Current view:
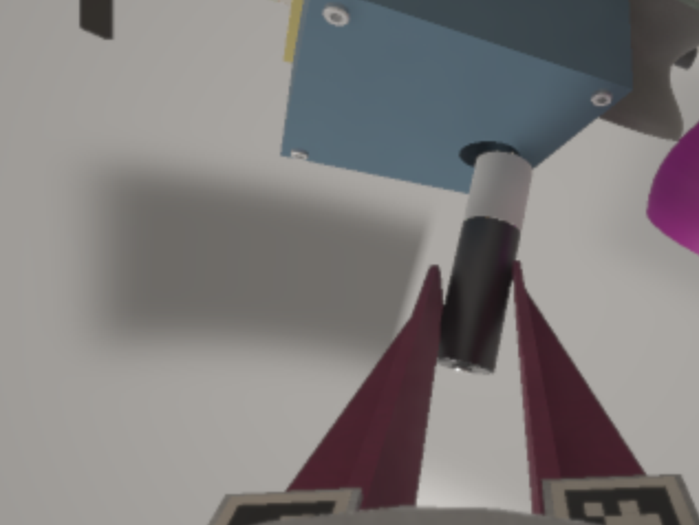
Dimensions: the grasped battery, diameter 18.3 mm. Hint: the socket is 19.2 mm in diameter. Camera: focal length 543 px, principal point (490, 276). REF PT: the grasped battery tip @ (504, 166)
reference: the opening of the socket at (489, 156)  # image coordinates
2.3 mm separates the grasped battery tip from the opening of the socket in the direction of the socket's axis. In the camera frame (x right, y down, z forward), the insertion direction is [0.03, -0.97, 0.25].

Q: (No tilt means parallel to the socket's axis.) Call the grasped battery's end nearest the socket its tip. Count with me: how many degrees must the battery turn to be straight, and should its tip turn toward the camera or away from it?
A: 3.4 degrees, toward the camera.
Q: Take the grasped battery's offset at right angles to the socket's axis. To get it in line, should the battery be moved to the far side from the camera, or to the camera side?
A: To the camera side, 2.2 mm.
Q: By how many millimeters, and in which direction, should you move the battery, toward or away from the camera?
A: 2.2 mm toward the camera
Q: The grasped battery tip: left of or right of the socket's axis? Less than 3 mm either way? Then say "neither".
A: Right
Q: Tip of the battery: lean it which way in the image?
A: Left
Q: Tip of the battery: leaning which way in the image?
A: Right
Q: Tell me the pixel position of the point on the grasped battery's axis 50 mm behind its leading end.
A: (473, 316)
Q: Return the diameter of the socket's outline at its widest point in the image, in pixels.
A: 61 px
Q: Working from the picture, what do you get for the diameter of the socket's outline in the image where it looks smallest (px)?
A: 28 px
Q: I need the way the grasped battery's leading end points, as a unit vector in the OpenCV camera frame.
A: [0.19, -0.93, 0.30]
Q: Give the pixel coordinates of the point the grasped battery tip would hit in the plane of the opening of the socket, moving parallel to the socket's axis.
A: (504, 159)
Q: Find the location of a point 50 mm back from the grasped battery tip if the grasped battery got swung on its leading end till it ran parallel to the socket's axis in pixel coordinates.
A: (501, 321)
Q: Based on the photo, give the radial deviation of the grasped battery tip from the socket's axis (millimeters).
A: 5.5 mm
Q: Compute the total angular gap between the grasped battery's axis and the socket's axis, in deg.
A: 10.1 deg
